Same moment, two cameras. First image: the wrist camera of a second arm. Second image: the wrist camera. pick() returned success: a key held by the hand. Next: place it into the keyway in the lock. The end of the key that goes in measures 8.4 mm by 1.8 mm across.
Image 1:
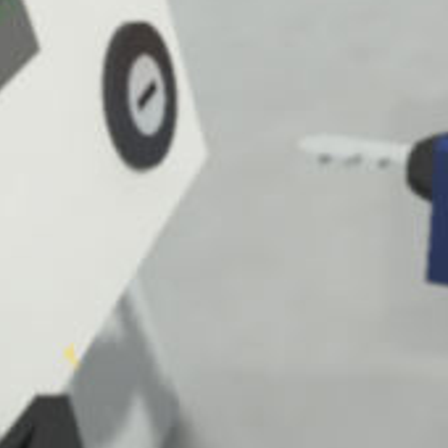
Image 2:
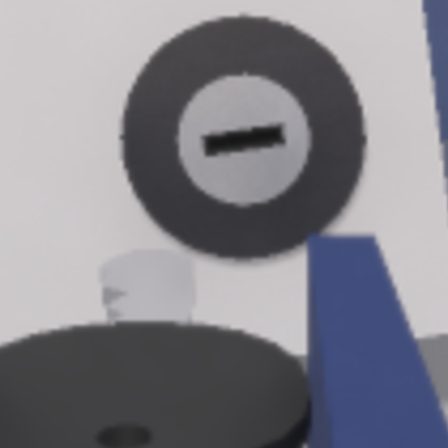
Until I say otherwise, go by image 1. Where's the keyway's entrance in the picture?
(147, 95)

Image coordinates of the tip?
(299, 146)

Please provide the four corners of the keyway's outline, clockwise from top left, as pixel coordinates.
(154, 77), (157, 89), (139, 113), (136, 101)

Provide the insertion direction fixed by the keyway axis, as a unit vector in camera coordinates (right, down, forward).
[-0.97, 0.00, 0.26]

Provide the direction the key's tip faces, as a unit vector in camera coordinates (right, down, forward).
[-0.97, -0.14, 0.18]

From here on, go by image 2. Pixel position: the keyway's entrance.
(243, 140)

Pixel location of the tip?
(149, 257)

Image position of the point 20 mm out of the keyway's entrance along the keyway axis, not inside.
(244, 165)

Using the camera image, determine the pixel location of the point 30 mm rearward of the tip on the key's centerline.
(132, 392)

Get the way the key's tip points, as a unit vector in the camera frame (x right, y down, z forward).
[-0.03, -0.38, 0.93]

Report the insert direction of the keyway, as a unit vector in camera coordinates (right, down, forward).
[-0.02, -0.22, 0.97]

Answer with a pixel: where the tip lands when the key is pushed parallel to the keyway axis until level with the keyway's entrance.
(163, 204)

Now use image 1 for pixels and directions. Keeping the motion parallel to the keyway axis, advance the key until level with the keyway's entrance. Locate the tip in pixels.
(135, 150)

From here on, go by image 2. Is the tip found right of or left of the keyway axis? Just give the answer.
Left

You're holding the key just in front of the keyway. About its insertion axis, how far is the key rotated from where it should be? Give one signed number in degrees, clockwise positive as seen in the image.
+8°

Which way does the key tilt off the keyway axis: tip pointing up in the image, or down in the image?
Up

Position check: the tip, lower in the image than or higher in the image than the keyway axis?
Lower

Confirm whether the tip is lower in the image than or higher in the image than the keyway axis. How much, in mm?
Lower, 7 mm
